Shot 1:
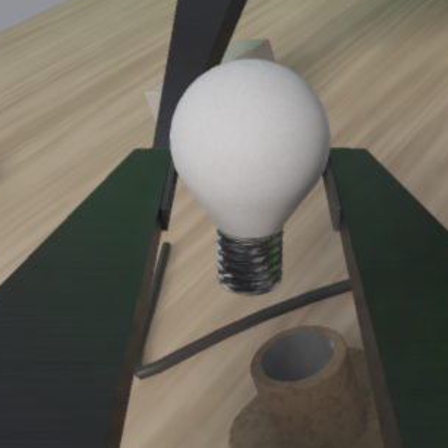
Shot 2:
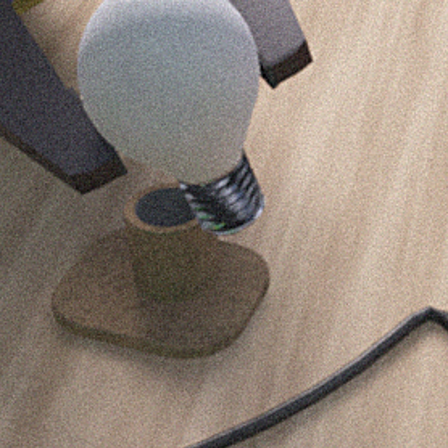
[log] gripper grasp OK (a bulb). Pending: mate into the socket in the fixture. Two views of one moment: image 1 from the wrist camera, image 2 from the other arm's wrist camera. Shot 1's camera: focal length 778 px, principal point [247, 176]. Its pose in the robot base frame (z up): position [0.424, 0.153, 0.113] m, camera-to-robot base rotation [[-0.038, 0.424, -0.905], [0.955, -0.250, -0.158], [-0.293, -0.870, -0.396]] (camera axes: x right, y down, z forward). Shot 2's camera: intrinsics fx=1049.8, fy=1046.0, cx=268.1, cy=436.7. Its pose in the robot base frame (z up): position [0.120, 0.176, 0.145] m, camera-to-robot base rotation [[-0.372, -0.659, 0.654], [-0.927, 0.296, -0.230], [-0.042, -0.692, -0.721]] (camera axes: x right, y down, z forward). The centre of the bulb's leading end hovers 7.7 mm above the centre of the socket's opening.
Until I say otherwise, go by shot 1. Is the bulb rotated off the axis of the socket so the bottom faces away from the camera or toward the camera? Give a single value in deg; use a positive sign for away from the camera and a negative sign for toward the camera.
+4
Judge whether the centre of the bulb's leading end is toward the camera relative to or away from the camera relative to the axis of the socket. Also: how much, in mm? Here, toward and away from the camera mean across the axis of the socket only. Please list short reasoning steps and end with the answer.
Shot 1: bottom at [250, 279], socket at [297, 355]
Shot 2: bottom at [232, 212], socket at [169, 206]
Let g be the gap along the axis, d the offset away from shot 1's camera, and s the offset to the right in shot 1
s ≈ -3.8 mm
In shot 1 it looks 18.1 mm out along the axis: 0.8 g + 0.6 d + 0.01 s = 18.1
In shot 2 it looks -2.5 mm out along the axis: 0.84 g - 0.49 d - 0.24 s = -2.5
Solving: g = 7.6 mm, d = 20.1 mm
So: Away, 20.1 mm
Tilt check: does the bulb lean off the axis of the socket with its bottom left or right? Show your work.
Bottom at [250, 279]
30 mm back along its center line: [250, 148]
If it were straight, that would be at [205, 154]
The difference has a component of 44.0 px right
At about 5.12 px/mm, that's 44.0 / 5.12 = 8.6 mm
Its rear end leans asin(8.6 / 30) = 17° that way, so its bottom points left
So: Left
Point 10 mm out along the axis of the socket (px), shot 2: [163, 164]
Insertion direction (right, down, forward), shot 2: [0.04, 0.69, 0.72]
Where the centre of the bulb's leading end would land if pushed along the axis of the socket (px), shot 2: [235, 245]
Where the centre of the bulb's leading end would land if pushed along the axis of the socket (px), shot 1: [260, 308]
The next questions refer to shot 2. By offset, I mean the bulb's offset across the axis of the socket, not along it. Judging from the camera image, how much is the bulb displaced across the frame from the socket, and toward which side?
12.6 mm toward the right
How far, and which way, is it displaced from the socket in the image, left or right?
12.6 mm right
